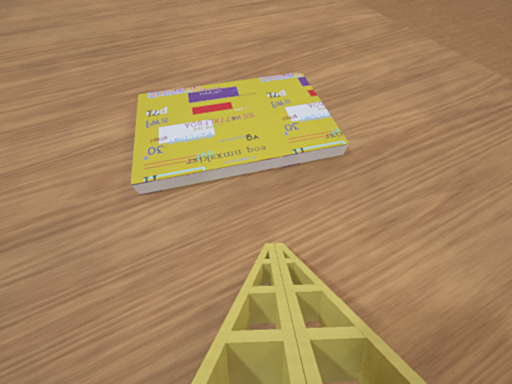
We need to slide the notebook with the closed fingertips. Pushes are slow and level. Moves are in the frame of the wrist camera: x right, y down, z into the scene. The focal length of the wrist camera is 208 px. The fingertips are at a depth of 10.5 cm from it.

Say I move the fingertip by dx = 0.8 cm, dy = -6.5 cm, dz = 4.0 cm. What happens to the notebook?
It slides, and turns counterclockwise by about 15° (seen from above).

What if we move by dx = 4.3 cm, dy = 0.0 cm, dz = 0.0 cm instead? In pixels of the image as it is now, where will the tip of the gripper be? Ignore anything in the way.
(358, 250)

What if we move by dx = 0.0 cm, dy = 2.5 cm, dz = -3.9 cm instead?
(284, 363)
